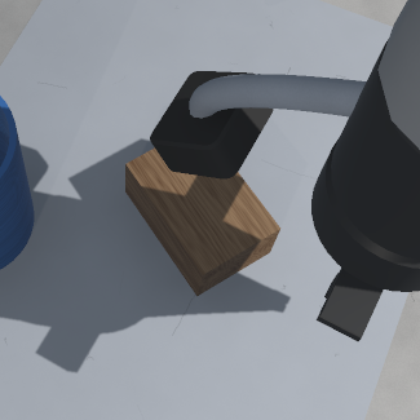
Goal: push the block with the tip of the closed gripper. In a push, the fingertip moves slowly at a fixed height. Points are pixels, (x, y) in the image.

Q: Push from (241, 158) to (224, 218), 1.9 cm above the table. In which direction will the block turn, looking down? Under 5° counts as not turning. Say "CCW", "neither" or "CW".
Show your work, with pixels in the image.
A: In the image, it goes mostly down.
The center of mass is at (198, 208).
The push's line passes right of the center of mass.
Pushing down, right of the center of mass, turns it clockwise.
Answer: CW
